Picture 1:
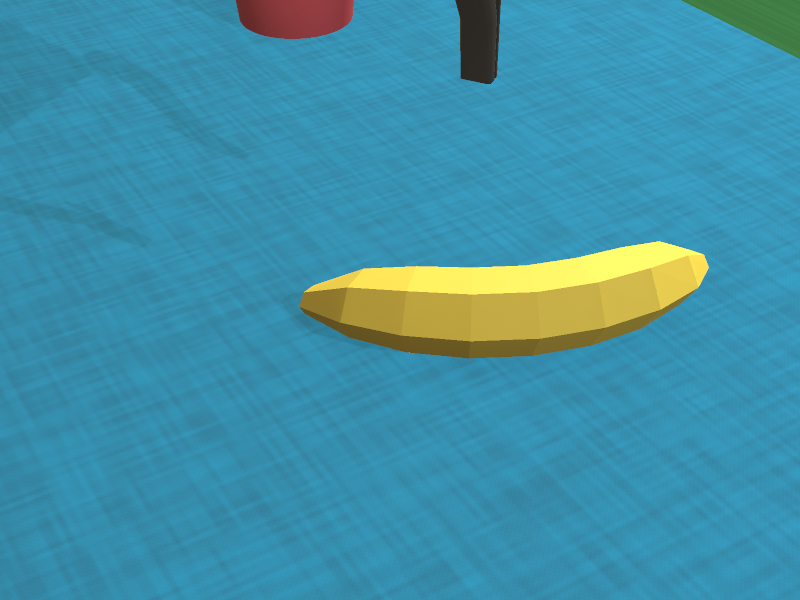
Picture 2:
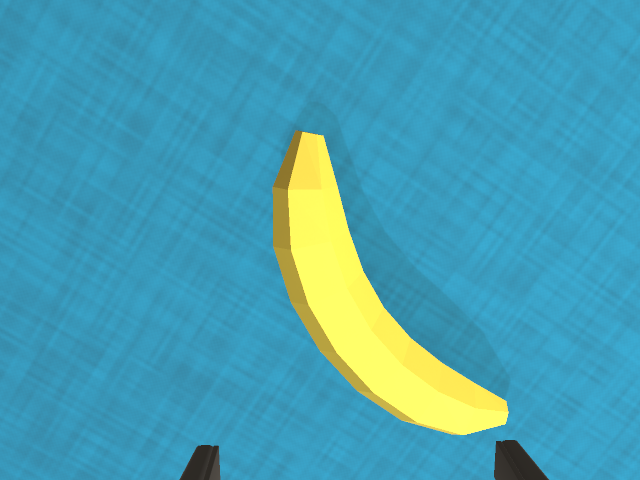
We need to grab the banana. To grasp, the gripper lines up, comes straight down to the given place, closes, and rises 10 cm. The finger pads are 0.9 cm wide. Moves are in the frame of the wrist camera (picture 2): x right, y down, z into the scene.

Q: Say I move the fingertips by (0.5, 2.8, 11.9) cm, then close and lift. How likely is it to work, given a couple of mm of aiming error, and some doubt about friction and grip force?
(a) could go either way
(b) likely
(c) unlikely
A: c

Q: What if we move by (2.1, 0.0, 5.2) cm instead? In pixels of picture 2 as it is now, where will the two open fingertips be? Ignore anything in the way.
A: (313, 400) and (510, 397)
